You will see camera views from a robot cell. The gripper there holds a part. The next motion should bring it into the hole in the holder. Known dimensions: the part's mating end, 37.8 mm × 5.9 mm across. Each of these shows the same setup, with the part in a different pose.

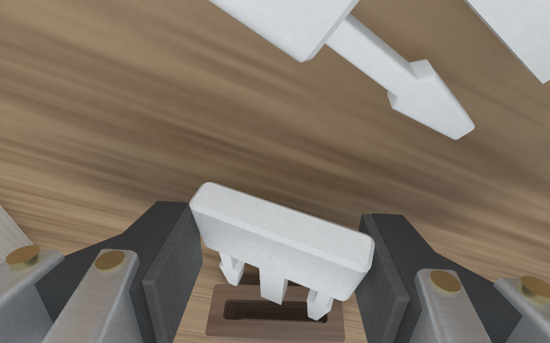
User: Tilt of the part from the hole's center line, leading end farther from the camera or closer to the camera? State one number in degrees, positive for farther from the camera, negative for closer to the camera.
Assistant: 3
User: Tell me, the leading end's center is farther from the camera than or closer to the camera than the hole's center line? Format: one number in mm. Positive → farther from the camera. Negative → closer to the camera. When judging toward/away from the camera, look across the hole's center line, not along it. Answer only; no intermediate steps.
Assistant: 2.5
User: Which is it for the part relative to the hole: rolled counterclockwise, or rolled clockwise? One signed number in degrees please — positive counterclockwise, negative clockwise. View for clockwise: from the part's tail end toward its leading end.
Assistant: -18
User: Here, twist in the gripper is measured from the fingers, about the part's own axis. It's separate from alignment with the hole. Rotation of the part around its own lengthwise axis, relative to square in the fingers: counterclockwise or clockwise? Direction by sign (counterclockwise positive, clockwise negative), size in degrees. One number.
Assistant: -18
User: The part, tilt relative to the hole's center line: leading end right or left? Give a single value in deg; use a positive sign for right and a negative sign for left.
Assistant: -6
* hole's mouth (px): [274, 310]
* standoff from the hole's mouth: 10.9 mm

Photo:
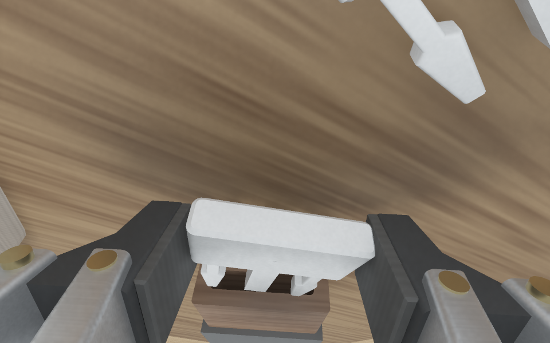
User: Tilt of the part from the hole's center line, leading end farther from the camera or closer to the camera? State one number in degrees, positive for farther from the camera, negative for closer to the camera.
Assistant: 6
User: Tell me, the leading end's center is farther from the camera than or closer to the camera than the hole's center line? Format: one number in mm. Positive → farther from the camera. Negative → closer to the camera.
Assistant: -1.9
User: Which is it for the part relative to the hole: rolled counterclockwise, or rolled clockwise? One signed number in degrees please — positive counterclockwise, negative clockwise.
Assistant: 0
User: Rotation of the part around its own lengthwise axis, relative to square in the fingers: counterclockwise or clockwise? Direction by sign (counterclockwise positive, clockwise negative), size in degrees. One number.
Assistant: 0
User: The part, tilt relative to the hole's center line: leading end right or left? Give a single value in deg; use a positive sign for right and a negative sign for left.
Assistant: -9
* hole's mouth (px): [262, 282]
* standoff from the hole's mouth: 5.6 mm

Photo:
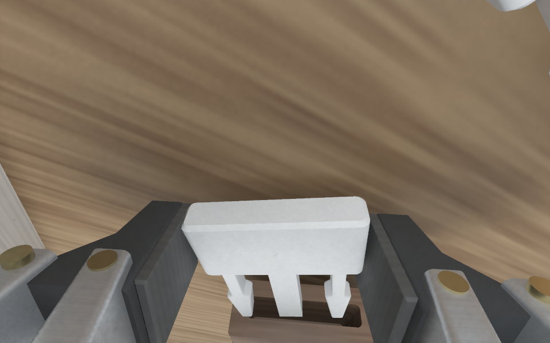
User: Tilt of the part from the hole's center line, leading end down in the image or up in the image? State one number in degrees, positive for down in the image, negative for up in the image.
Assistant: 9
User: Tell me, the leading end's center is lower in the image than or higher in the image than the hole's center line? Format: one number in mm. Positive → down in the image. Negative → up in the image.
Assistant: -0.3
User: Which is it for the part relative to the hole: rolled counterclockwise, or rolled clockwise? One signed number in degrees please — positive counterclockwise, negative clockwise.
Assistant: 1
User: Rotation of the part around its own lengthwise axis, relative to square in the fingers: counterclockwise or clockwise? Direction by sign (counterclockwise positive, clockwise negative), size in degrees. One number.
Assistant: -1
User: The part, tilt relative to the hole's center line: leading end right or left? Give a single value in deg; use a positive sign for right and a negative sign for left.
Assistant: 8
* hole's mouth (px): [304, 311]
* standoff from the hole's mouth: 3.1 mm

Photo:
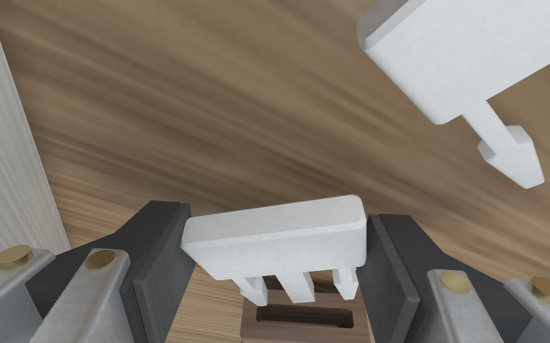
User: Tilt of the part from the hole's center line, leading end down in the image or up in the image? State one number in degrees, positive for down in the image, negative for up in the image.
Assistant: 1
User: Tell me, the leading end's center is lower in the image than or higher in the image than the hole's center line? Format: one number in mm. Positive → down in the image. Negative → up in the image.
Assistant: -1.8
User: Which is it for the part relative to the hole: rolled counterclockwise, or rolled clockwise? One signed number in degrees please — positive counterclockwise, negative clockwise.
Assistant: 3
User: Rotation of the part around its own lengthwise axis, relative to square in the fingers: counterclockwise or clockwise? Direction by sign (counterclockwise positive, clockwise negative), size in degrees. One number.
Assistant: 3
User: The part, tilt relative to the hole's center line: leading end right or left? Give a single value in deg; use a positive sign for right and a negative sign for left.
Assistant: 15
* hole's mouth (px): [304, 315]
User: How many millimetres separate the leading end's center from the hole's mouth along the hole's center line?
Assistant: Unclear from nearly end-on: roughly 10 to 24 mm. A side view would settle it.

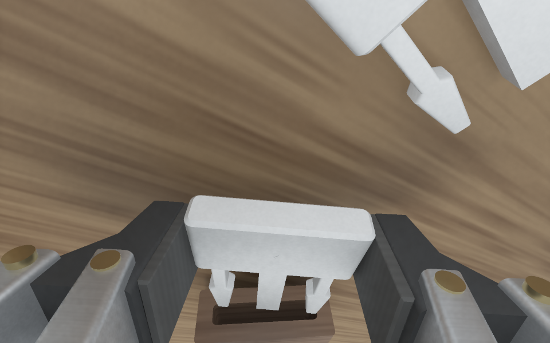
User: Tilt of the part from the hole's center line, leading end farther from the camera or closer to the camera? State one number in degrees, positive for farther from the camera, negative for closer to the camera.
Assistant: 0
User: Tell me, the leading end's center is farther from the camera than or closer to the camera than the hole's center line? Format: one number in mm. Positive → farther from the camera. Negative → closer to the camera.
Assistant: -0.4
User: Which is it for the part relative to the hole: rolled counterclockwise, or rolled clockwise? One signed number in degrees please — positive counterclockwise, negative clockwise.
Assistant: -7
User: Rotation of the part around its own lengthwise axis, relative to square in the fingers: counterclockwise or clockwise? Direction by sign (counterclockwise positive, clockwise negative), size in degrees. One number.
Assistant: 0
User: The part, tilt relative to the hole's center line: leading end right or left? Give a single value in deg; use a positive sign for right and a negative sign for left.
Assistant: -1
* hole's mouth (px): [265, 311]
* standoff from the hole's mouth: 11.8 mm
